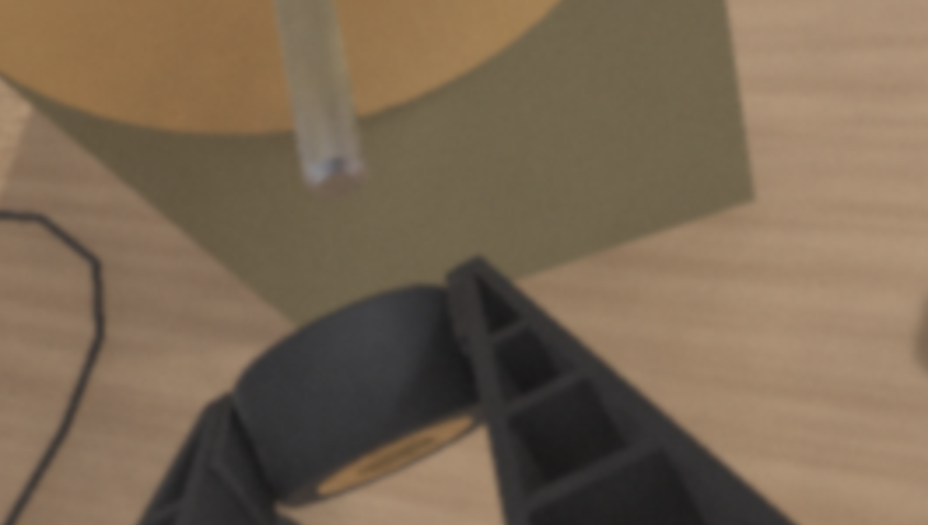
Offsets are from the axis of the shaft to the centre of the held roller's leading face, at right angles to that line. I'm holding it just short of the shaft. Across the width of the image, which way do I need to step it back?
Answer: To the right.

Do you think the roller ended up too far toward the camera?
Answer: No

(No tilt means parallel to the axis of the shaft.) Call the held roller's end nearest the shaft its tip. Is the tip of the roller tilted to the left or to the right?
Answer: The tip is tilted to the left.

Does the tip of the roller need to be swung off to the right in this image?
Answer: Yes.

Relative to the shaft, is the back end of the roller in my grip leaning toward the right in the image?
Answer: Yes

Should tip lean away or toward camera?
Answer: away

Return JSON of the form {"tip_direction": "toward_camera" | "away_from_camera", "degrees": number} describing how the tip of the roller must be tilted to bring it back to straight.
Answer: {"tip_direction": "away_from_camera", "degrees": 11}
